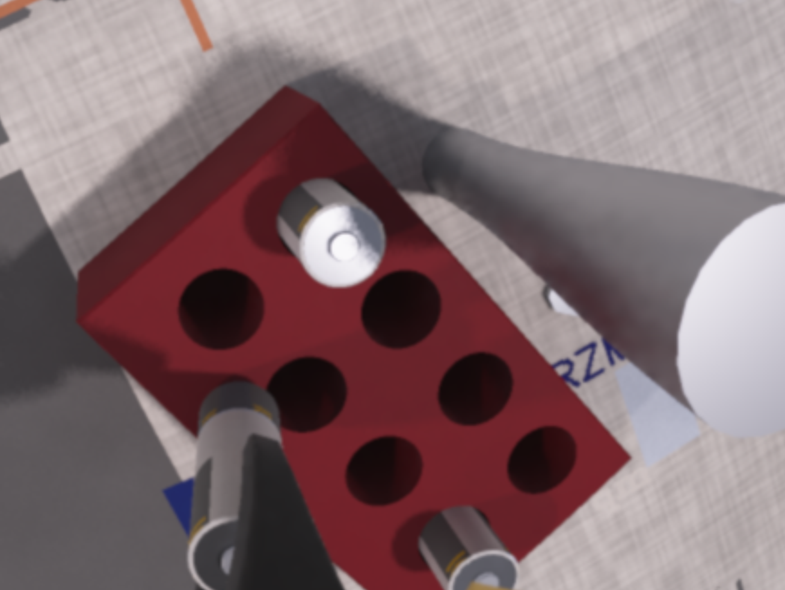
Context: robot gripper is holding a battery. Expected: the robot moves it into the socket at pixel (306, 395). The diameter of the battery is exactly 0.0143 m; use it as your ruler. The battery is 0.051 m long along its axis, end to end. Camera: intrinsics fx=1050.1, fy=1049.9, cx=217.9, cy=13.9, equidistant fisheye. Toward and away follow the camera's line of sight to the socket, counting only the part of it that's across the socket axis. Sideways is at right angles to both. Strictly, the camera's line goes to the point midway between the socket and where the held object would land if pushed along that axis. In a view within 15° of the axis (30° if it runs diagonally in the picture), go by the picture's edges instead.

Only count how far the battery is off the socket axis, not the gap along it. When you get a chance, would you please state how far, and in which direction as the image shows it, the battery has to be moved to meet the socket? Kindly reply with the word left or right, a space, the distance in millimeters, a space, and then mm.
right 12.8 mm
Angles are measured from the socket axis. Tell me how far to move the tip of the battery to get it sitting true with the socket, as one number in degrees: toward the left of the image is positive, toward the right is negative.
7.2°
